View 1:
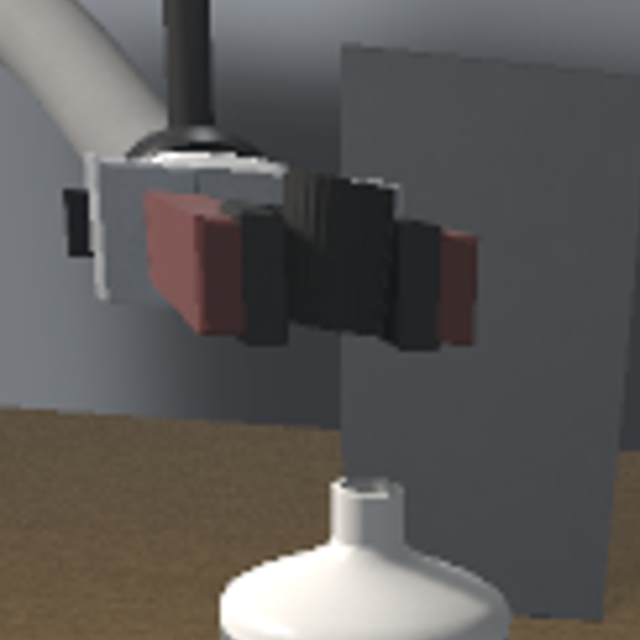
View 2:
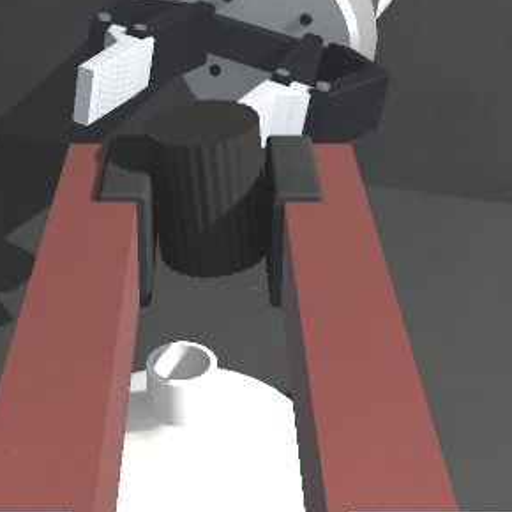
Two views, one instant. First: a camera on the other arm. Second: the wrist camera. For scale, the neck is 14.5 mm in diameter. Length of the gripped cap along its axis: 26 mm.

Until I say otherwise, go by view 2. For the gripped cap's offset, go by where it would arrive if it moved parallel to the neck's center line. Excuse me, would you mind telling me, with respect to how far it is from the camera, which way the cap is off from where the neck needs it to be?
Too near the camera

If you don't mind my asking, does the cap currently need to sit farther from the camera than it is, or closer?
farther

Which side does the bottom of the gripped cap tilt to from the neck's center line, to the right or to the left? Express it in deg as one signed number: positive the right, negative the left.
6

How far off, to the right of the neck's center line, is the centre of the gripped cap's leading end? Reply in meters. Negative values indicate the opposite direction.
0.007

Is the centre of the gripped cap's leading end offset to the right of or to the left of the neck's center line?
Right
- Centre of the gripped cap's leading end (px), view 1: (328, 324)
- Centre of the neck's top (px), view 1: (368, 486)
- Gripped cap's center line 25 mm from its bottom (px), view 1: (341, 182)
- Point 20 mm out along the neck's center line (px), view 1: (369, 384)
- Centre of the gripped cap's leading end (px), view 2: (215, 248)
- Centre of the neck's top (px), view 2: (181, 362)
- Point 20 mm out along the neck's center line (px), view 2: (180, 278)
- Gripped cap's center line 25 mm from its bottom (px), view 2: (201, 125)
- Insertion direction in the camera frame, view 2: [0.00, 0.90, 0.43]
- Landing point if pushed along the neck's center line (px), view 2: (214, 378)
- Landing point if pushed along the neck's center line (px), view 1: (330, 480)
